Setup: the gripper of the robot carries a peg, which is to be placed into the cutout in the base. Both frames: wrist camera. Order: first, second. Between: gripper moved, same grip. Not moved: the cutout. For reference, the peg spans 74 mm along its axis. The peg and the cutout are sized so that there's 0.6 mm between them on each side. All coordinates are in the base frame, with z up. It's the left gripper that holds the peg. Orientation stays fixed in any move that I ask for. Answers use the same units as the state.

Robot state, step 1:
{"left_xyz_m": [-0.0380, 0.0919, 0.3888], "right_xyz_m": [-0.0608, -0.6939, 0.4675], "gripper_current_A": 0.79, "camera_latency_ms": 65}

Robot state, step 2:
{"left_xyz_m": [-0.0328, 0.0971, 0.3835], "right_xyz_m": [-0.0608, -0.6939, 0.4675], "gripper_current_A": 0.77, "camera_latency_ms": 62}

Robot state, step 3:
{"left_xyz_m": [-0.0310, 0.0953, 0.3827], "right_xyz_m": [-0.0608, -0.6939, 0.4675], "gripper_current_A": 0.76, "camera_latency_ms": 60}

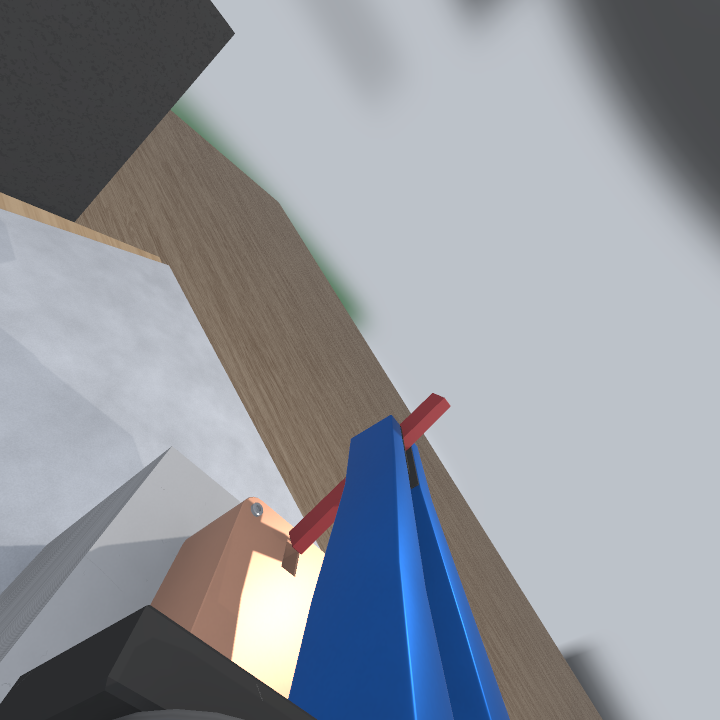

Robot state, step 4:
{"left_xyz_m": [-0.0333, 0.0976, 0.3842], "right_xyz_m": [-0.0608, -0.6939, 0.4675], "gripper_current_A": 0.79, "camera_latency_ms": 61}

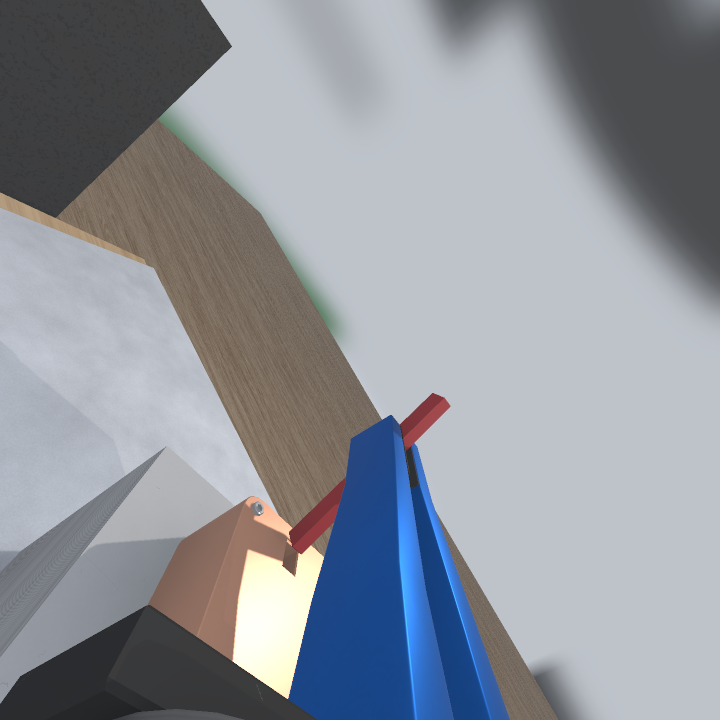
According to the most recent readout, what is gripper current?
0.79 A
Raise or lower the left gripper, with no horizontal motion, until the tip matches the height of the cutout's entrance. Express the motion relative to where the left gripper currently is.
[0.0000, 0.0000, -0.0025]
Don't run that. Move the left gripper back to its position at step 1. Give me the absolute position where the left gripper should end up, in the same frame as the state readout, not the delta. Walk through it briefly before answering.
Now at [-0.0333, 0.0976, 0.3842]
Move by [-0.0047, -0.0057, 0.0046]
x: -0.0333 - 0.0047 = -0.0380
y: 0.0976 - 0.0057 = 0.0919
z: 0.3842 + 0.0046 = 0.3888
Final answer: [-0.0380, 0.0919, 0.3888]
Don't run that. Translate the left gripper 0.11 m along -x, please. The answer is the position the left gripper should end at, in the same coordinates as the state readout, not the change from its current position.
[-0.1433, 0.0976, 0.3842]
